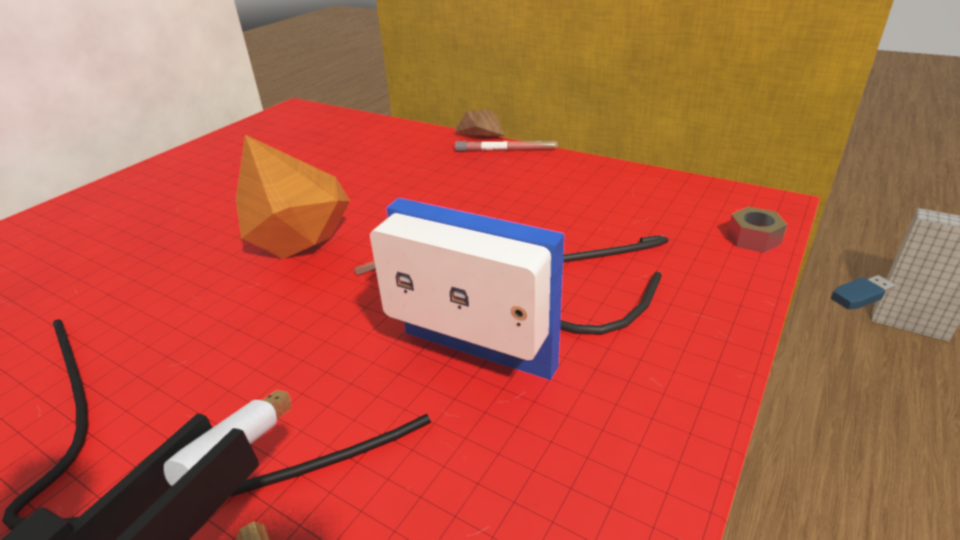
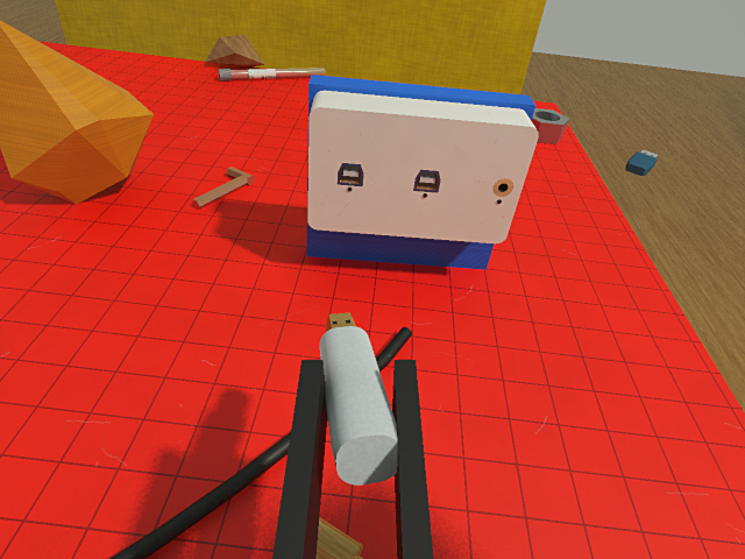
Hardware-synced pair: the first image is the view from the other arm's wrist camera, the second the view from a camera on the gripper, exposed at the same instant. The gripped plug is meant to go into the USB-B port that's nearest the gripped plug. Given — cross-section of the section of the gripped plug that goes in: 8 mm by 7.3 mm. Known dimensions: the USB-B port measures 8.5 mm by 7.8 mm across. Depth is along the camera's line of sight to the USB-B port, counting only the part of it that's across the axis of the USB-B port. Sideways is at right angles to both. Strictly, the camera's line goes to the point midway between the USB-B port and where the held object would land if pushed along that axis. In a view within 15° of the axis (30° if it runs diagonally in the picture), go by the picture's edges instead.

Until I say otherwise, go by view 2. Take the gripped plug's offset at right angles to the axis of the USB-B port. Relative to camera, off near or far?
Near

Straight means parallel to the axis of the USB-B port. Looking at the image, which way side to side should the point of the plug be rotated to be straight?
Right

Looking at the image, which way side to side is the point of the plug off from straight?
Left

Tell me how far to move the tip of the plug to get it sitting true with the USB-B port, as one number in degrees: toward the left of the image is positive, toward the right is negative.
-7°

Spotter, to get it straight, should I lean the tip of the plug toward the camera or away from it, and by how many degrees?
Toward the camera, 19°
